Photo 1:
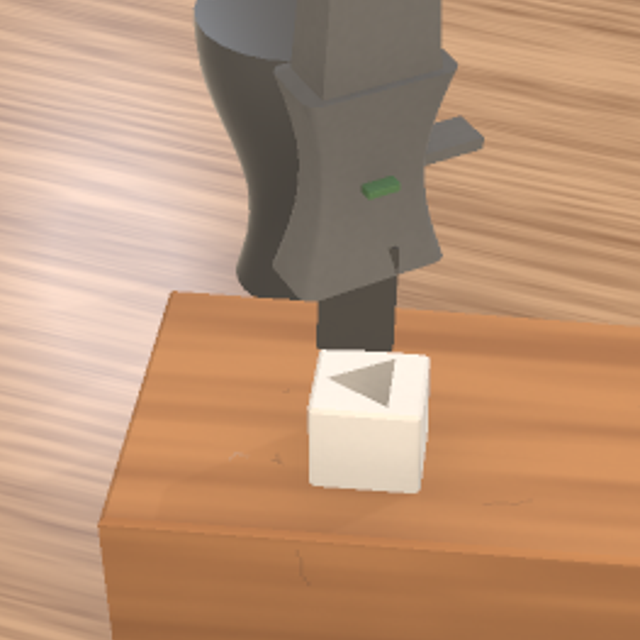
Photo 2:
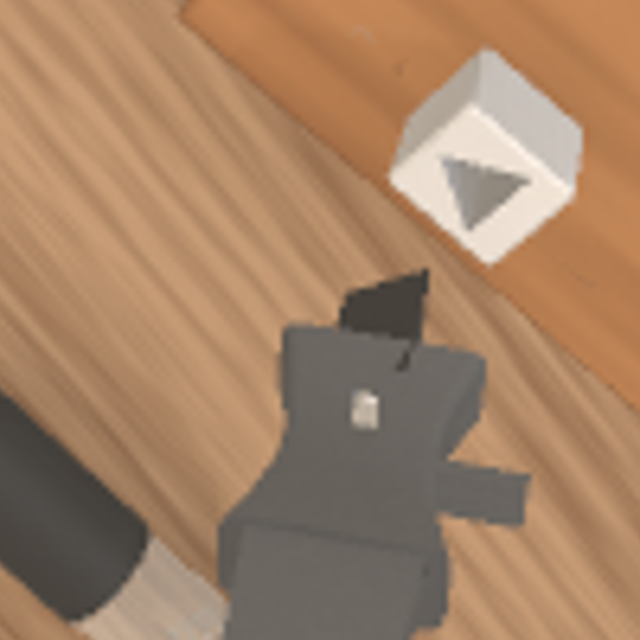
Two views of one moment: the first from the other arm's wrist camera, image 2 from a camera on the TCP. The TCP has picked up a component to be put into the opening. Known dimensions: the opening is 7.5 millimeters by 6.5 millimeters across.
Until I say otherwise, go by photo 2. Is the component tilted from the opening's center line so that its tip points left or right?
Left
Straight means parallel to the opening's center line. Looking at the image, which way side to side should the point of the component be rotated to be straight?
Right
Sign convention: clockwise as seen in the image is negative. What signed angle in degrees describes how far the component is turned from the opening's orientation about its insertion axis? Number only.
36
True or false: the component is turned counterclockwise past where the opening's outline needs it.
True
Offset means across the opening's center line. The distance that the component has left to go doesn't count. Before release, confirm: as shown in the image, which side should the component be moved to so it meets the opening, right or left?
Right
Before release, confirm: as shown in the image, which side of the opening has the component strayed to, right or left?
Left
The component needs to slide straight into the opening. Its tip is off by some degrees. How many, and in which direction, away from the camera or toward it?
2 degrees, toward the camera.
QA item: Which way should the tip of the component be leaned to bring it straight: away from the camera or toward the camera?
The tip should be leaned 2° away from the camera.
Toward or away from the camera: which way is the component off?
Away from the camera
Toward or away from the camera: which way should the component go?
Toward the camera
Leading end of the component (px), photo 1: x=354, y=337
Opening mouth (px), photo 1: x=370, y=381
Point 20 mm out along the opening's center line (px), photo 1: x=370, y=215
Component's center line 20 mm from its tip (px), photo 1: x=362, y=159
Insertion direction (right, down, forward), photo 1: [-0.06, 0.75, 0.66]
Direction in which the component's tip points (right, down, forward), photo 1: [-0.10, 0.74, 0.67]
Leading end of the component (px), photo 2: x=399, y=300
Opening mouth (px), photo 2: x=479, y=189
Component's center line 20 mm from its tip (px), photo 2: x=355, y=476
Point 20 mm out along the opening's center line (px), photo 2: x=442, y=335
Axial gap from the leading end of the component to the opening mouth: 10.4 mm
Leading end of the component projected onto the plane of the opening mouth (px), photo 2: x=420, y=227
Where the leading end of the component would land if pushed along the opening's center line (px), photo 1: x=355, y=420
